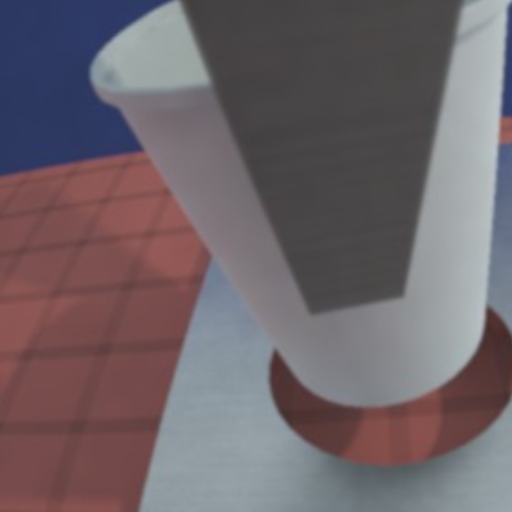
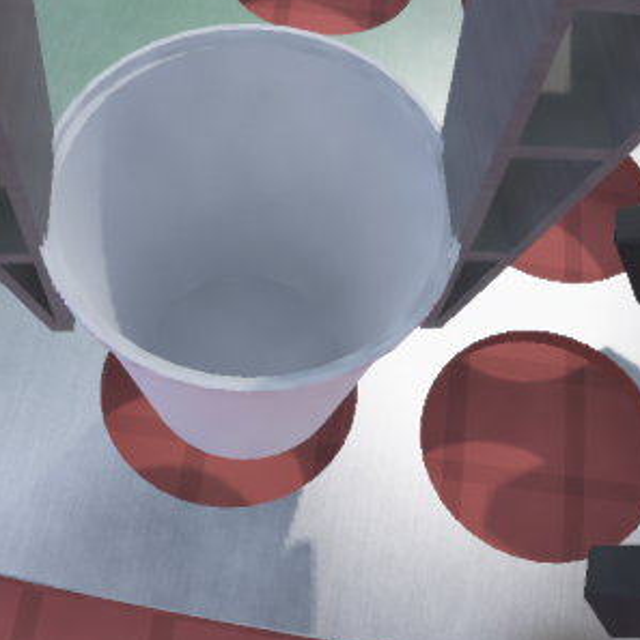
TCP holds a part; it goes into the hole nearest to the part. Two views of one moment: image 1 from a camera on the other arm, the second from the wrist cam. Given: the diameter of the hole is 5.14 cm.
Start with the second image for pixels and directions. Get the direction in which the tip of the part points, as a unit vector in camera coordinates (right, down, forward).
[-0.01, 0.37, 0.93]
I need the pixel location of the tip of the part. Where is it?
(244, 363)
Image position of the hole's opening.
(228, 386)
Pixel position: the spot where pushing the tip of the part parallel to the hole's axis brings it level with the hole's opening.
(243, 393)
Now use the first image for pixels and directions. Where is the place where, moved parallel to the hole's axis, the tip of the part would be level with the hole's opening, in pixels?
(388, 370)
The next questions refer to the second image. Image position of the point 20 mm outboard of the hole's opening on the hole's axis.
(228, 336)
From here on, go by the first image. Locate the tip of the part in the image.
(383, 325)
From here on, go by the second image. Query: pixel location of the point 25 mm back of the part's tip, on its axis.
(246, 306)
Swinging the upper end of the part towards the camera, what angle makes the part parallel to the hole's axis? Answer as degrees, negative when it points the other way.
-6
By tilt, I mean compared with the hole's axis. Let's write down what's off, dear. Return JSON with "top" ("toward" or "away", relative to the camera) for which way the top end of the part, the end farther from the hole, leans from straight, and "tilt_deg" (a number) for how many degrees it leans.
{"top": "toward", "tilt_deg": 6}
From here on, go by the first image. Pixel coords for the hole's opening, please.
(392, 358)
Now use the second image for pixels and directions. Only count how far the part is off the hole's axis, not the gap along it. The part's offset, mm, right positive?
2.9 mm
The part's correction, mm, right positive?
-2.9 mm
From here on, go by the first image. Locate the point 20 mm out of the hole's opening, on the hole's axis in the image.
(385, 283)
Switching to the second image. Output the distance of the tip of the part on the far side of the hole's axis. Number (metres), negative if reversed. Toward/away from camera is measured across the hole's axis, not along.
-0.0015
